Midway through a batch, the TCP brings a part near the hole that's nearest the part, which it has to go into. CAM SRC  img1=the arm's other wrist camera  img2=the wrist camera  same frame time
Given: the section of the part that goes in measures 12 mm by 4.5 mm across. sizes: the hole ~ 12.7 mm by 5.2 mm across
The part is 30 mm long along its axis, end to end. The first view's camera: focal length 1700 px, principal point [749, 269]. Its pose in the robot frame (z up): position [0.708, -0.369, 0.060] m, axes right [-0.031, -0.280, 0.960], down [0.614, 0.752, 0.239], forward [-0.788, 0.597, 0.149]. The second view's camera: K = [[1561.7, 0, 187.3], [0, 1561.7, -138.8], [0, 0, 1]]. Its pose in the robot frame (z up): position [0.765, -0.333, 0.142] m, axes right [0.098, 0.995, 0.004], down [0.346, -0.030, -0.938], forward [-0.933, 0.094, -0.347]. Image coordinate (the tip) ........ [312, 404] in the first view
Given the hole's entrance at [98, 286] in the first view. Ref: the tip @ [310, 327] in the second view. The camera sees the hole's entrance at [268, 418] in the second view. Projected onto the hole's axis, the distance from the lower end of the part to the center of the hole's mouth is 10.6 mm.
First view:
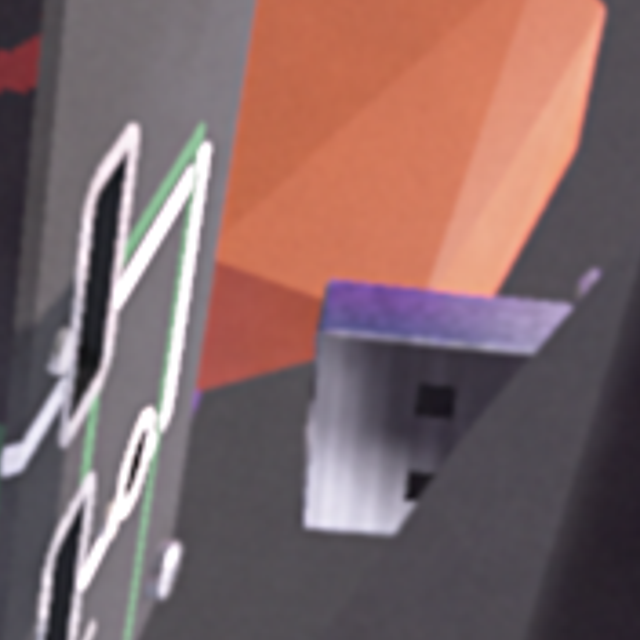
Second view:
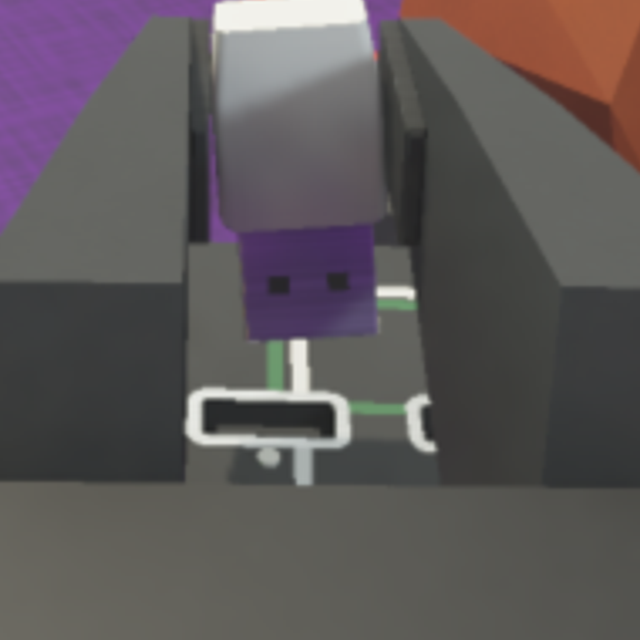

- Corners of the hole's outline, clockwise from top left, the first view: [130, 142], [102, 366], [66, 428], [92, 195]
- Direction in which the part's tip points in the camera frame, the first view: [-0.98, -0.11, -0.19]
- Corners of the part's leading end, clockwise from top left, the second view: [244, 318], [374, 309], [379, 336], [245, 345]
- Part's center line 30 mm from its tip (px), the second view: [289, 16]
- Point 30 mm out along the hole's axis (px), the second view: [276, 137]
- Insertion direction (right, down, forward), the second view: [0.00, 0.94, 0.35]
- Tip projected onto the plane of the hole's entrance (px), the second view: [307, 421]
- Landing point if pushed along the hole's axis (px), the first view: [88, 353]

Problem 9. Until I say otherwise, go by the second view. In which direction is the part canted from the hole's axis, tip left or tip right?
Right

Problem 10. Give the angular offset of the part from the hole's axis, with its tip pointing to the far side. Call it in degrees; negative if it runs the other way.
-5.5

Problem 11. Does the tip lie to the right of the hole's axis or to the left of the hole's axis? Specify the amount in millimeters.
Right, 3.6 mm

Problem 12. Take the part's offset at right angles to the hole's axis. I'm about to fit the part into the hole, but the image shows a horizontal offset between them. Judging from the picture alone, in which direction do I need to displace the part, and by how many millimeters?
Left, 3.6 mm.

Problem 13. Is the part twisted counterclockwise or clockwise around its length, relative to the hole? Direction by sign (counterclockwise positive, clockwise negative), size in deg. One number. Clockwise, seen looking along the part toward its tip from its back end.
1.9
